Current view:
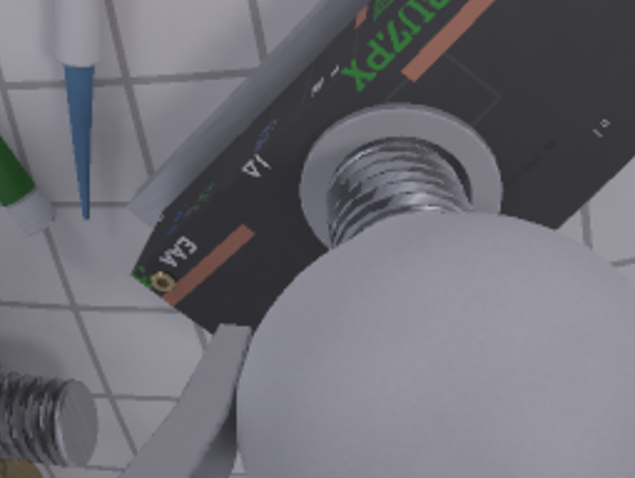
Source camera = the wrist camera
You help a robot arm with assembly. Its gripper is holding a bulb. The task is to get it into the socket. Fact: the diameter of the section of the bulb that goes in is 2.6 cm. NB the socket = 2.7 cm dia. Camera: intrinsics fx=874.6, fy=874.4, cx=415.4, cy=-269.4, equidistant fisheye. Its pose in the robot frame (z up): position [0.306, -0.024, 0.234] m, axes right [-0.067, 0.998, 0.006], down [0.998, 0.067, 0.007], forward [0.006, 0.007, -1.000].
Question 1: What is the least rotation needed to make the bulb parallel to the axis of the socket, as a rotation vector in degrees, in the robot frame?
[9, 0, 0]

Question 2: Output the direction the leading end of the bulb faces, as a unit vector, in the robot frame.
[0.00, -0.16, -0.99]

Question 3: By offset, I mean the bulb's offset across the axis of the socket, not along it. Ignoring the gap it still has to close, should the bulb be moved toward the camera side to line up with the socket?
No

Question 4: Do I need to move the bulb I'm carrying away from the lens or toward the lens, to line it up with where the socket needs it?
I need to move it away from the lens.

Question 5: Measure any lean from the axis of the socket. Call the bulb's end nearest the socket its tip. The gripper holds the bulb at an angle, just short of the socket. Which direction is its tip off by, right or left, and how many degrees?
Left, 9 degrees

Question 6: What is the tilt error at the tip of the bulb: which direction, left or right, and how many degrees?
Left, 9°

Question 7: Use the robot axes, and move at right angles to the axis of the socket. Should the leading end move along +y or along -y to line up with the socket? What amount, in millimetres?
1.5 mm +y
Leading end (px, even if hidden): (393, 197)
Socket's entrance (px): (400, 197)
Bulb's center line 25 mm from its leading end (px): (415, 273)
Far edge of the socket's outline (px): (399, 253)
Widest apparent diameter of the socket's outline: 143 px
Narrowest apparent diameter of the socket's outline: 116 px
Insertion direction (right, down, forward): [-0.01, -0.01, 1.00]
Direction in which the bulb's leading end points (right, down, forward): [-0.17, -0.01, 0.99]
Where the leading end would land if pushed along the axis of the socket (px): (393, 192)
